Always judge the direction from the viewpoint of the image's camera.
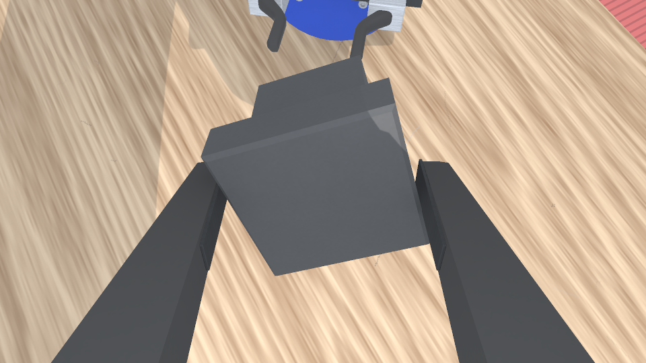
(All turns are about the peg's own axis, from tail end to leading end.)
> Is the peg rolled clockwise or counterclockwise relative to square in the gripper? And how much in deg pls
Counterclockwise, 18°
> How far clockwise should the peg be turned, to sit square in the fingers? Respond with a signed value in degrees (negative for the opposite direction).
18
